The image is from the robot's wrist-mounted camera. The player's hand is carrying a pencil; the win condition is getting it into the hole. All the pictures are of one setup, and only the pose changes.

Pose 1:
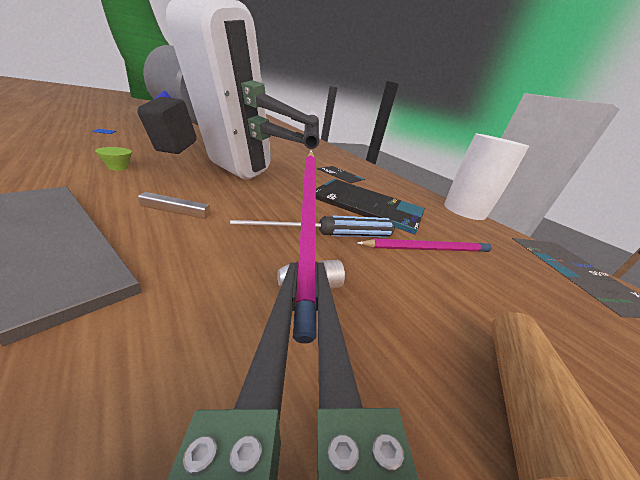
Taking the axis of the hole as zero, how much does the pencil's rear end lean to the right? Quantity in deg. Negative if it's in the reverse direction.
0

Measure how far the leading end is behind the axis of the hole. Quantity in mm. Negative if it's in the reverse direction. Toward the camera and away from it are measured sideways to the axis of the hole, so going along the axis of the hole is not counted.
0.1

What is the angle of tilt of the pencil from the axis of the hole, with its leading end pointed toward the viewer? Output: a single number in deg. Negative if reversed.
0
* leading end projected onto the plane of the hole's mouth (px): (311, 141)
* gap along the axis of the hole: 15.9 mm

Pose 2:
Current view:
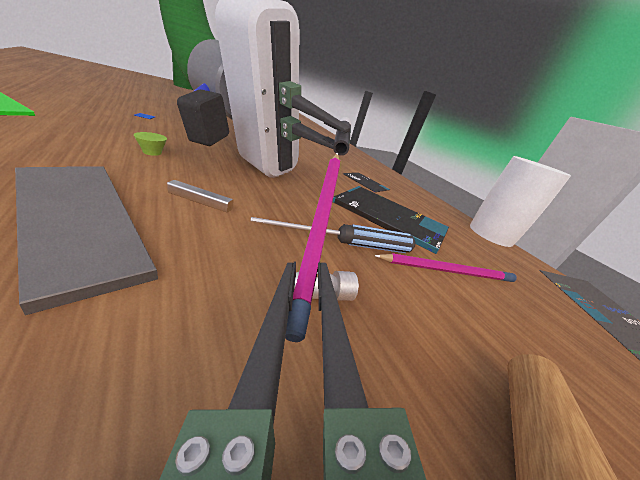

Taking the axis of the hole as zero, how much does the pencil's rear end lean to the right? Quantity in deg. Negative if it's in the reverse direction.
-2

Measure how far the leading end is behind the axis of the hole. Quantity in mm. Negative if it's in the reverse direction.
-0.9

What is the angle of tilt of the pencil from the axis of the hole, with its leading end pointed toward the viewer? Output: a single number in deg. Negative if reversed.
0
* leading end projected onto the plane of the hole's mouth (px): (338, 146)
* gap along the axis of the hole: 11.5 mm

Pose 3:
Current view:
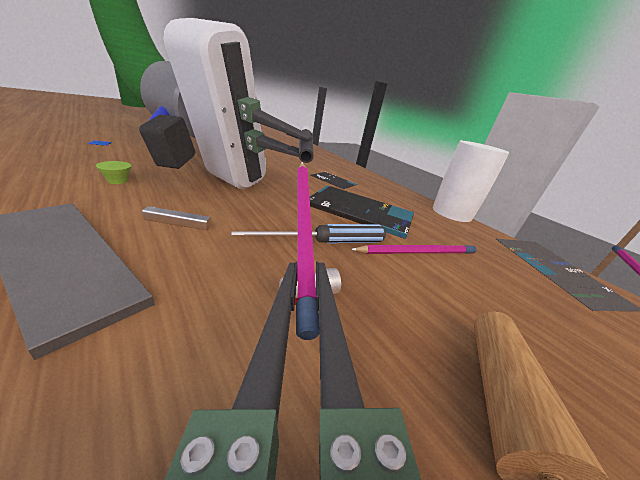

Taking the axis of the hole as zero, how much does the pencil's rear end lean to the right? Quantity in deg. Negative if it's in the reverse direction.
1

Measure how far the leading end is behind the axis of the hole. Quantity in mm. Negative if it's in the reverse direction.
-5.2

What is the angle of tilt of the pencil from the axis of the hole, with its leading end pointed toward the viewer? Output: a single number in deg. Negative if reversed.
-5
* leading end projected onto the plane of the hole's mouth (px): (302, 150)
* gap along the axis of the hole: 20.5 mm

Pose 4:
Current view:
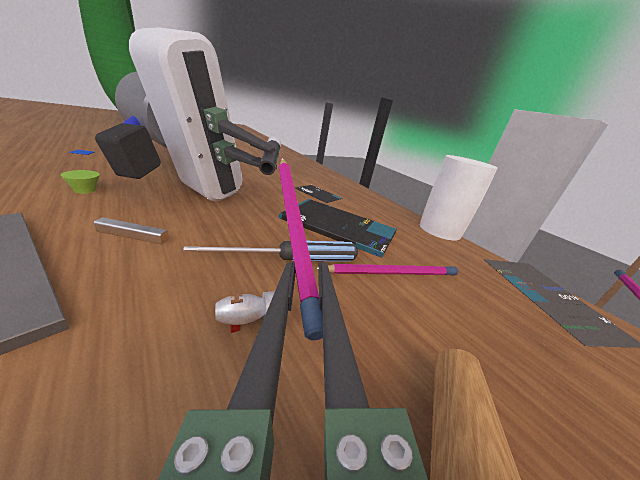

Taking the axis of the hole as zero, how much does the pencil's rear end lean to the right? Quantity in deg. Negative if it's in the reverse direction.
10

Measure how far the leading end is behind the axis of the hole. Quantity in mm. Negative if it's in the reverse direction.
-13.3
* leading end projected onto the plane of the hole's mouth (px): (282, 156)
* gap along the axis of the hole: 4.0 mm

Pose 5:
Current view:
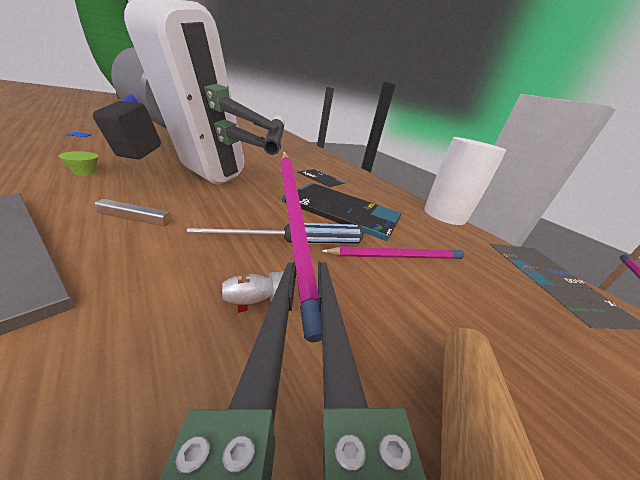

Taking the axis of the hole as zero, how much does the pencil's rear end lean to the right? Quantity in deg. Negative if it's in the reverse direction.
9

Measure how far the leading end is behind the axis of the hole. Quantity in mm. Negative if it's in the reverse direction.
-3.5
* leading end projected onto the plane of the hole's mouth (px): (285, 146)
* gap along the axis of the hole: 8.9 mm

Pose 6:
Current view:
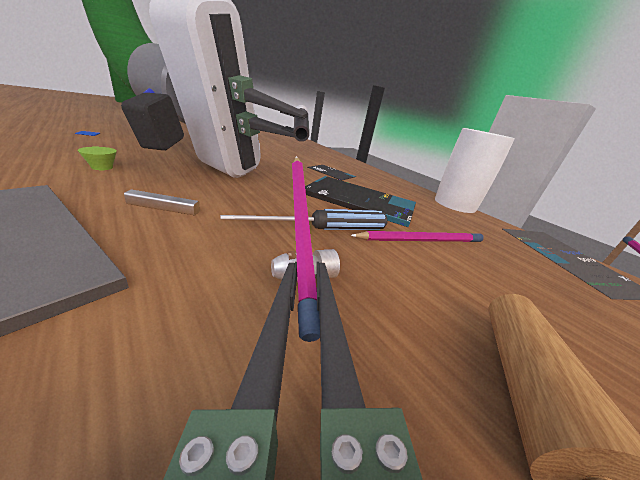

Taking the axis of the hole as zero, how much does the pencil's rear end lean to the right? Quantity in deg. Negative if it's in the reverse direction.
3

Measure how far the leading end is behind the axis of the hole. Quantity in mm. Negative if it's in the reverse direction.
9.9

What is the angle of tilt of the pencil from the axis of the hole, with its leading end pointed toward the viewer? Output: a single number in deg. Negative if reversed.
-1
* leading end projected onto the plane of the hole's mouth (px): (296, 145)
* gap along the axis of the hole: 18.6 mm

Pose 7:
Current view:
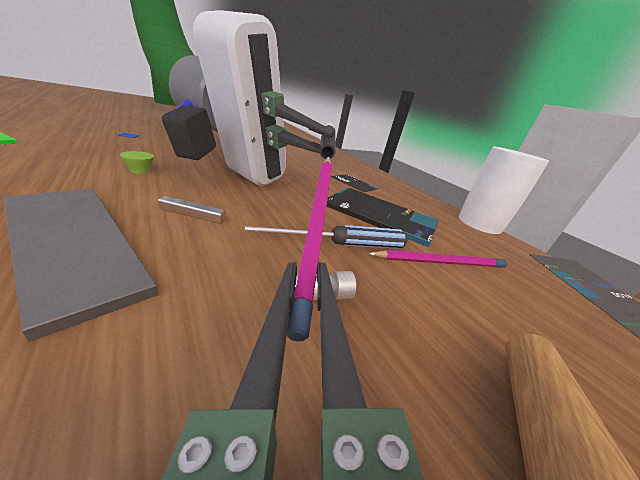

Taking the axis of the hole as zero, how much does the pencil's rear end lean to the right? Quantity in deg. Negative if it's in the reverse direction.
-3

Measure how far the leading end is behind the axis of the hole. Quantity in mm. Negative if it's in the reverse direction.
-2.0

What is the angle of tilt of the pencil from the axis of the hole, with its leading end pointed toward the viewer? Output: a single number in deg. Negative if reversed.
-1
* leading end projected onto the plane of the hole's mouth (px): (328, 149)
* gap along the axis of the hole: 13.3 mm

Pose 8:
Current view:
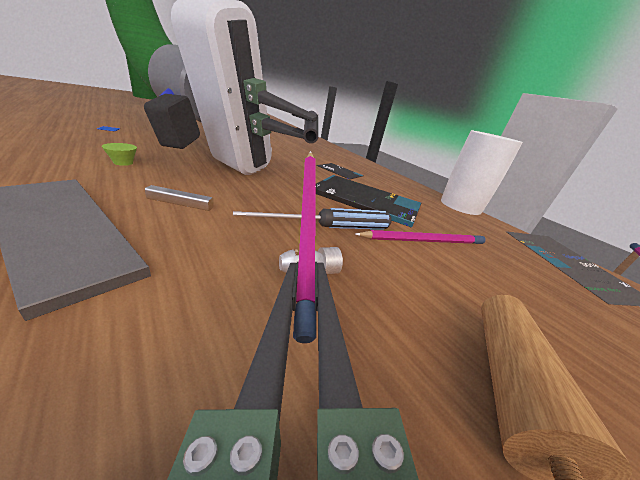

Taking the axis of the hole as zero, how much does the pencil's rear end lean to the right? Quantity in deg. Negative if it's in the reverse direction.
0

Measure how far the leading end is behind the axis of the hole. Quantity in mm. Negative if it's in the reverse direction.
0.0

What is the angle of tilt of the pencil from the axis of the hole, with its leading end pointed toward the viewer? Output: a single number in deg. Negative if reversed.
0
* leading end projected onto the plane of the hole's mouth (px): (311, 136)
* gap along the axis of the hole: 27.2 mm
